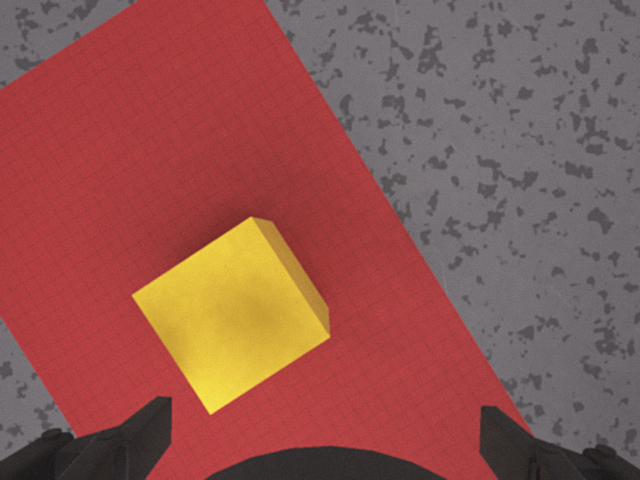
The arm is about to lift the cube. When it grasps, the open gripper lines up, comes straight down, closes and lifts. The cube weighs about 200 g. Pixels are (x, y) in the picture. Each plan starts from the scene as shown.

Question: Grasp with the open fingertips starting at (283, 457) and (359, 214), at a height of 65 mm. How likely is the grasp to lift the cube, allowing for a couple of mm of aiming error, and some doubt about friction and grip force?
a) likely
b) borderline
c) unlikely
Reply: c

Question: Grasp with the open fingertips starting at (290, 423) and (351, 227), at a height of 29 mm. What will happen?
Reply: It slips out as the fingers close.

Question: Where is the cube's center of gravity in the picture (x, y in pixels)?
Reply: (246, 302)
